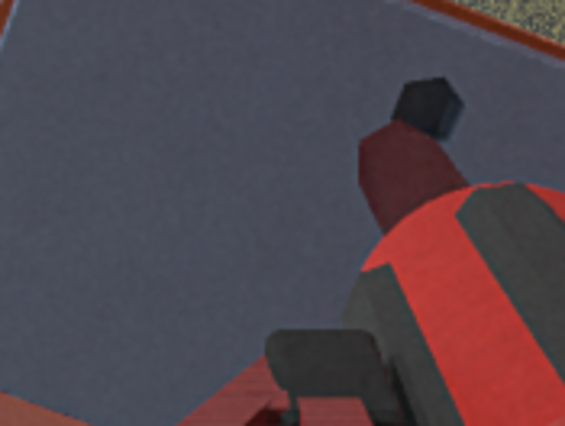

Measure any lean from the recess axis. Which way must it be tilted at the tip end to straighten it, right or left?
left
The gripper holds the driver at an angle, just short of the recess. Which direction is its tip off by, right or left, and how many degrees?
Right, 2 degrees
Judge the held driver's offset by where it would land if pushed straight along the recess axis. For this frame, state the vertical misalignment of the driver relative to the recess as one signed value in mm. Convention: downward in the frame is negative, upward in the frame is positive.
+1.1 mm
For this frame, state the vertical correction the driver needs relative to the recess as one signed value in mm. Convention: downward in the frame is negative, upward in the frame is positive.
-1.1 mm
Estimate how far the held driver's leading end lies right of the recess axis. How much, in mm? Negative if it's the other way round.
-9.4
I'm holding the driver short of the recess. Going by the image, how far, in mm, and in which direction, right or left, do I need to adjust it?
9.4 mm, right
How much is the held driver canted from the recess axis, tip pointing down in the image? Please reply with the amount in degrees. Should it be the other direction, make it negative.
1
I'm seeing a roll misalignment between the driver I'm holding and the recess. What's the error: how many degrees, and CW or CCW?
21° CCW
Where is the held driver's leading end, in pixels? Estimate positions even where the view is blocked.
[396, 161]
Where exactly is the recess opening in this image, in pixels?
[429, 112]
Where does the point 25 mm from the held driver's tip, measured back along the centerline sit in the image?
[423, 205]
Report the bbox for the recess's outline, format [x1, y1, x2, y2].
[391, 77, 466, 148]
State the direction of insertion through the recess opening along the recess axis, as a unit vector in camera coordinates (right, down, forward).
[-0.03, -0.18, 0.98]
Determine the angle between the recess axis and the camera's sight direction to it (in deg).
13
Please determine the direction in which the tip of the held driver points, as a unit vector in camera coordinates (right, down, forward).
[0.01, -0.17, 0.99]
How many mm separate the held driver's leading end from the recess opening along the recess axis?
Can't tell exactly when looking along the axis: about 12 to 42 mm. A side view would settle it.
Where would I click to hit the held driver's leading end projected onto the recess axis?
[481, 170]
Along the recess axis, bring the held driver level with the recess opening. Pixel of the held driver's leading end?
[355, 104]
